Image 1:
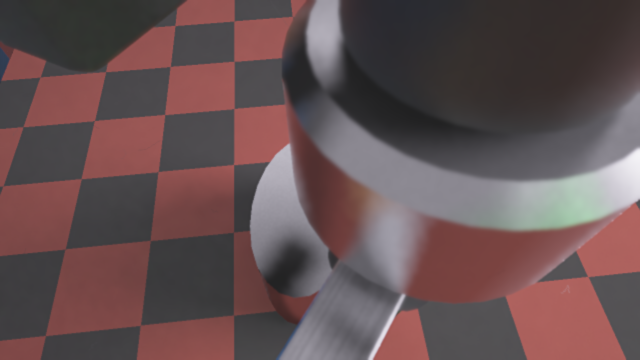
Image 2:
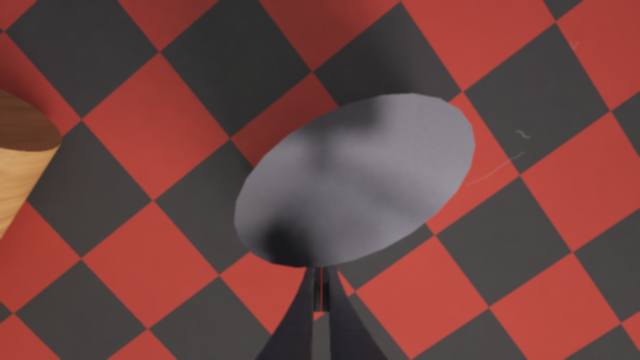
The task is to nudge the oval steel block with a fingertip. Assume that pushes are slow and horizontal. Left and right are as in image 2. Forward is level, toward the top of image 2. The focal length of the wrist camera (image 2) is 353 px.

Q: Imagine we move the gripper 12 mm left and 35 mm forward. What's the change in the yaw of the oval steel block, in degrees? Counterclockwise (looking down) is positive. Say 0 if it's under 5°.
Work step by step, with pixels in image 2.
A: The push goes from (321, 277) to (286, 182).
In image 2, it goes mostly up.
The center of mass is at (347, 173). Projected to the push's height, it's at (344, 168).
The push's line passes left of the center of mass.
Pushing up, left of the center of mass, turns it clockwise.
Answer: -35

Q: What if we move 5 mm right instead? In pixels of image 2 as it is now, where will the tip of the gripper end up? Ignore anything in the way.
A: (334, 277)

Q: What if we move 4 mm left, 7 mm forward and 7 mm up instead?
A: (308, 268)

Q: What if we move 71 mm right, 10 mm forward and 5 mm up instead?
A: (527, 255)
